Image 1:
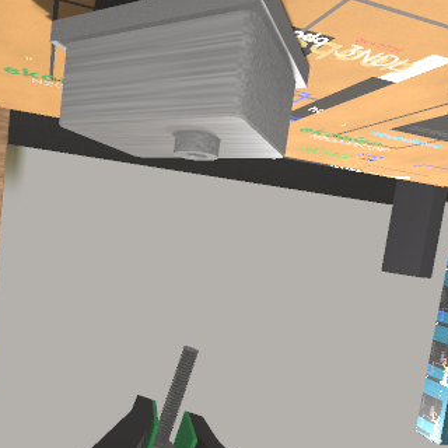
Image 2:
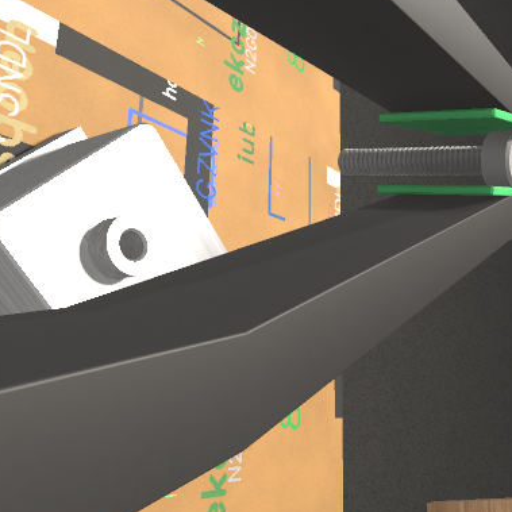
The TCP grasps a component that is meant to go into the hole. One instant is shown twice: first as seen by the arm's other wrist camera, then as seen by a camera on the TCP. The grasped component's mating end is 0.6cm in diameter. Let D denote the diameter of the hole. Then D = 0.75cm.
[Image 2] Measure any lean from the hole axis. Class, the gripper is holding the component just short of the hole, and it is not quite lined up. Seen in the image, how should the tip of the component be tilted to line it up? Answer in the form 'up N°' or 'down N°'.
down 11°

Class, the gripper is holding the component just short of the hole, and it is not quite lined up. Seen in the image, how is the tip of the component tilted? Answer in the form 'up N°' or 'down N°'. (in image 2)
up 11°

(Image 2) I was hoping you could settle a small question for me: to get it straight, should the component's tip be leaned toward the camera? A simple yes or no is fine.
Yes

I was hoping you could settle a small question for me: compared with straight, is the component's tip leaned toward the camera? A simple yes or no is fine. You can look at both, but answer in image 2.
No

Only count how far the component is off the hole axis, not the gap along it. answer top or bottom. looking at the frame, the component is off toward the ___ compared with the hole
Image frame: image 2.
top

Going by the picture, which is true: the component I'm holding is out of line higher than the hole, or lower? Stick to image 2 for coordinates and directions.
higher

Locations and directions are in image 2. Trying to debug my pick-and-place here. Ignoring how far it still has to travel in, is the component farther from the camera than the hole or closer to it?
Closer
